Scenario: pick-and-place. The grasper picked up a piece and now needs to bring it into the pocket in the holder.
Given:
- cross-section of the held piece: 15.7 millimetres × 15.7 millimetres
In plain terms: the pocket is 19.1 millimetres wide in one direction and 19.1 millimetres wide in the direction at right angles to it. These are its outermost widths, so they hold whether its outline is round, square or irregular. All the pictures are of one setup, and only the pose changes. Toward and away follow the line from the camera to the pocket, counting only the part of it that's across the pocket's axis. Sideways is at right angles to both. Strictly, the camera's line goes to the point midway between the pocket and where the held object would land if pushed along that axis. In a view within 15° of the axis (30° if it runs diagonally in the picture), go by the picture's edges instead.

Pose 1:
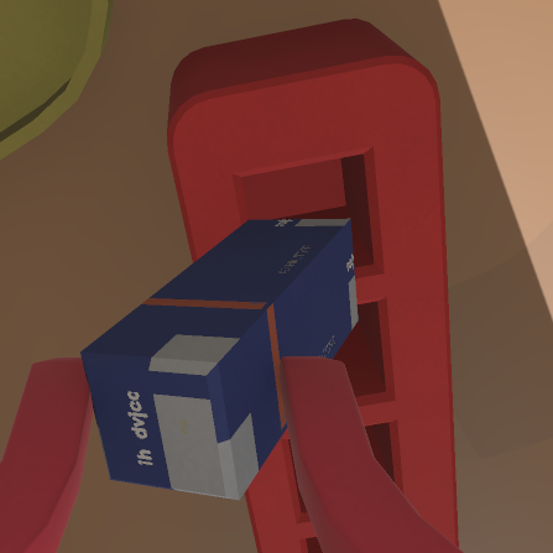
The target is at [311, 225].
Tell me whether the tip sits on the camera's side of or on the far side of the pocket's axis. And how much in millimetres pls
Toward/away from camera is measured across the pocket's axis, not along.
far side, 2.1 mm
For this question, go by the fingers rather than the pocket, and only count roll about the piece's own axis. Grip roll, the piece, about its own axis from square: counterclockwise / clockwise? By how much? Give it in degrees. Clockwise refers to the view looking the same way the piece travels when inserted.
counterclockwise, 10 deg
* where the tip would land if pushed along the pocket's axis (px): [297, 242]

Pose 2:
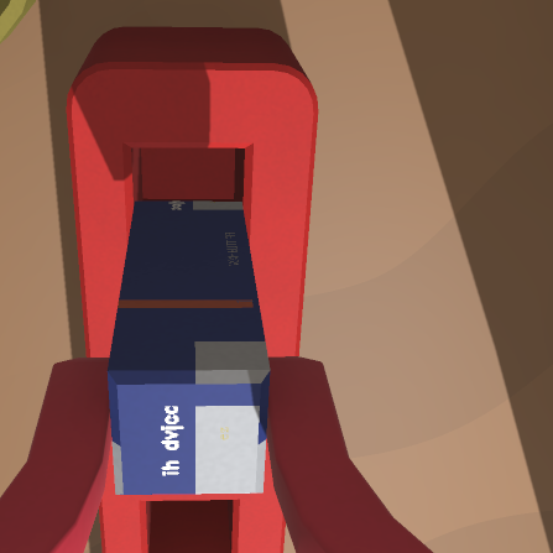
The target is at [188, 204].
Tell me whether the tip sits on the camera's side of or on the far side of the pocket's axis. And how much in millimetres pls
0.0 mm
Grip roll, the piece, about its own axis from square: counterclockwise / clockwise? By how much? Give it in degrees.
0 deg
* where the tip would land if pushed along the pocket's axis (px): [188, 204]

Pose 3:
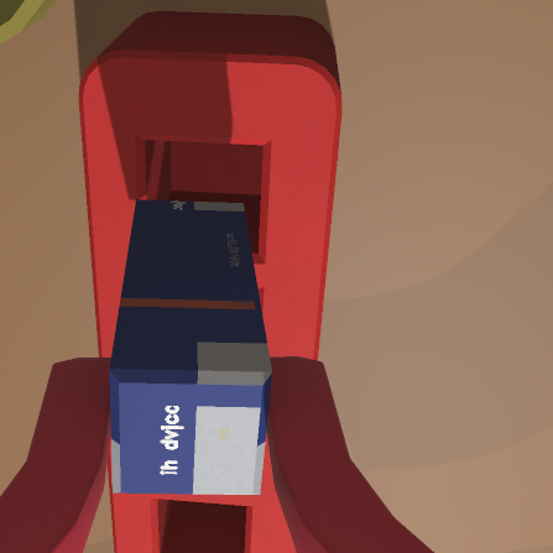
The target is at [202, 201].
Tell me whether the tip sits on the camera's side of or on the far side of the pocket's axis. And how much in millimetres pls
far side, 2.4 mm
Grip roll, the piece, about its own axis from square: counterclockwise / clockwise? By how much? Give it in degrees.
clockwise, 2 deg
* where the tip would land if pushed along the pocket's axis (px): [198, 214]

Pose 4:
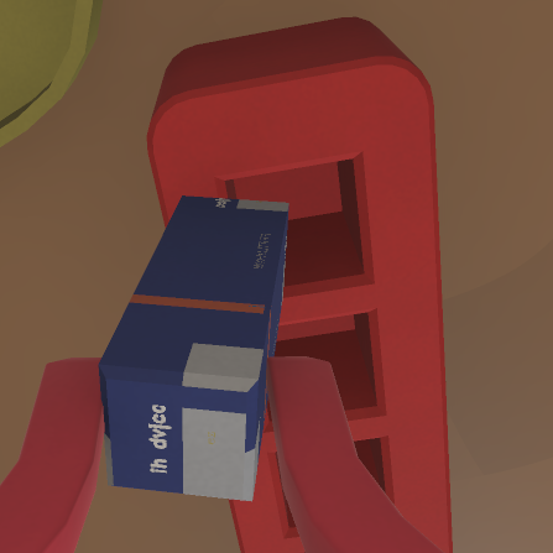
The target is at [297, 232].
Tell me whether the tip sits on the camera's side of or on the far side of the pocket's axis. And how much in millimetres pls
far side, 0.4 mm
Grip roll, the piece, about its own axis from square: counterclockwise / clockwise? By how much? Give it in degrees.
0 deg
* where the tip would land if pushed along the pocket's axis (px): [234, 242]

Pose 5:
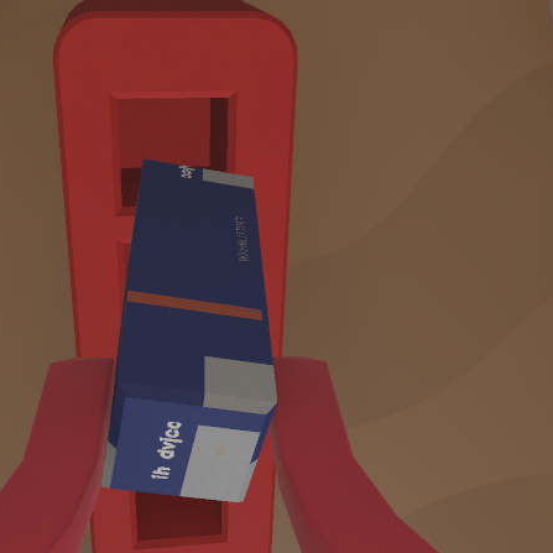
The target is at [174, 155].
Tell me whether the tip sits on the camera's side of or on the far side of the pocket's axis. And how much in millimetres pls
far side, 2.1 mm
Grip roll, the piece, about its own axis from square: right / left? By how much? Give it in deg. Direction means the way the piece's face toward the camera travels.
right, 10 deg
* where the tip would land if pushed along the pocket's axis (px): [176, 167]

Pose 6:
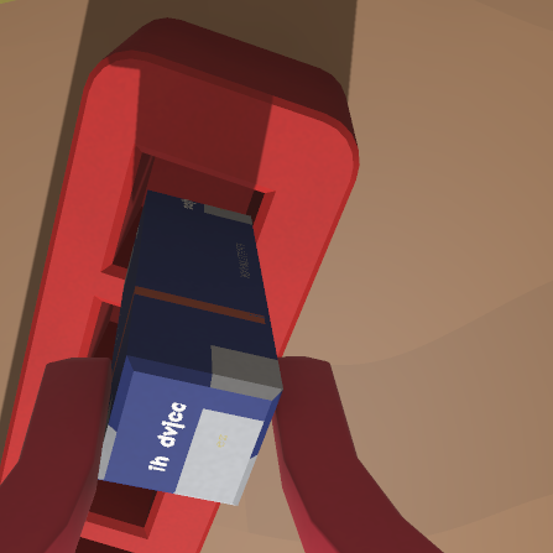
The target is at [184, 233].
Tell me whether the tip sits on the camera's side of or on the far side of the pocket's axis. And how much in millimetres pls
far side, 1.8 mm
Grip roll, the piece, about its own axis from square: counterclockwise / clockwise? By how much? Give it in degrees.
clockwise, 15 deg
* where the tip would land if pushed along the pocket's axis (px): [187, 244]

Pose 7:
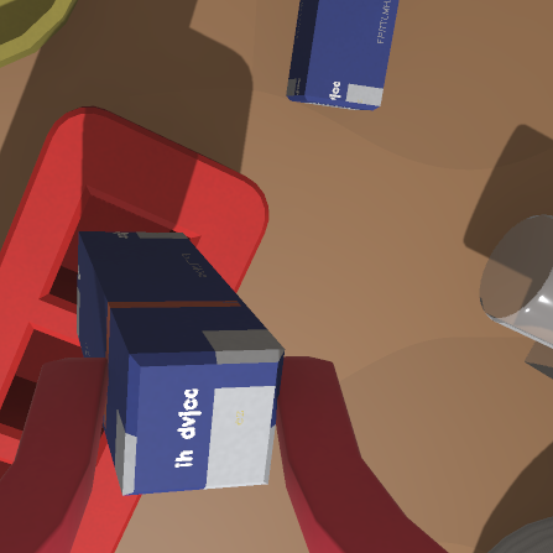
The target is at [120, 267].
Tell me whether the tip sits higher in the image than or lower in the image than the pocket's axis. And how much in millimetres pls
higher, 1.7 mm
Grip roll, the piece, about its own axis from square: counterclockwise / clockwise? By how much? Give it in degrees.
clockwise, 4 deg
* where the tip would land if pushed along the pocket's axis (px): [124, 257]

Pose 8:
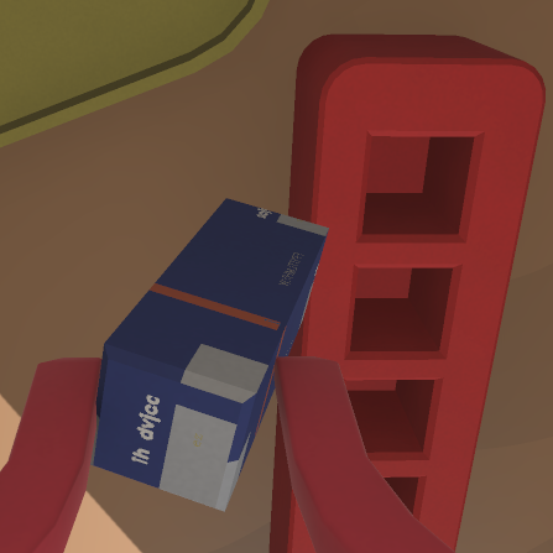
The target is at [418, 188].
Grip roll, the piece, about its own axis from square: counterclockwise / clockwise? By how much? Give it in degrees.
clockwise, 10 deg
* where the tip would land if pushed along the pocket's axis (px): [251, 194]
